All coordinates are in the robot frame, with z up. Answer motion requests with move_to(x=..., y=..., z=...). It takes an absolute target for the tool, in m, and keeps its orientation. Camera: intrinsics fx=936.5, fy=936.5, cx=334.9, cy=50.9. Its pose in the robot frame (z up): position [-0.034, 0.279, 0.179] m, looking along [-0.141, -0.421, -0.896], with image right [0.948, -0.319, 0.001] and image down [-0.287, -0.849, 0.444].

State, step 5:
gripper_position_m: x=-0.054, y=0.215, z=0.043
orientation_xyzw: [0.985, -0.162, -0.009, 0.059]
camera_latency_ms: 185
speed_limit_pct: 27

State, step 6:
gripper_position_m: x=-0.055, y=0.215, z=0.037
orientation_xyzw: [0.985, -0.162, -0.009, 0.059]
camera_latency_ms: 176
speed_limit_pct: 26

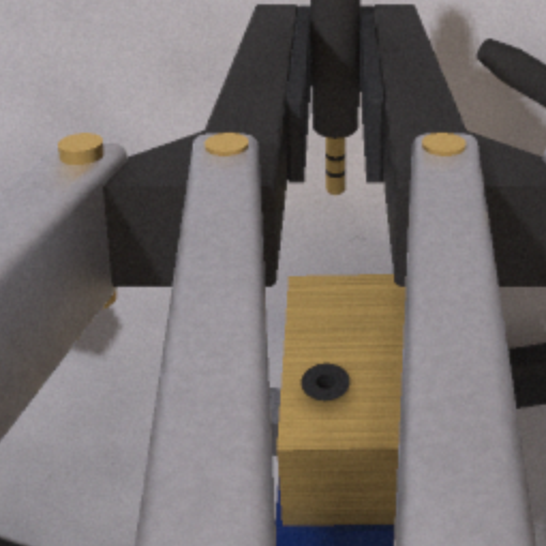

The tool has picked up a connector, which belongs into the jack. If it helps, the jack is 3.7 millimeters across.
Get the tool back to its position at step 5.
move_to(x=-0.054, y=0.215, z=0.043)
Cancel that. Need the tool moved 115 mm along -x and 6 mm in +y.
move_to(x=-0.170, y=0.221, z=0.037)
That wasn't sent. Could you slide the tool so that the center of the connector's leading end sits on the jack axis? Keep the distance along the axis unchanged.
move_to(x=-0.058, y=0.216, z=0.042)
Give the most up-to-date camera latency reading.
176 ms
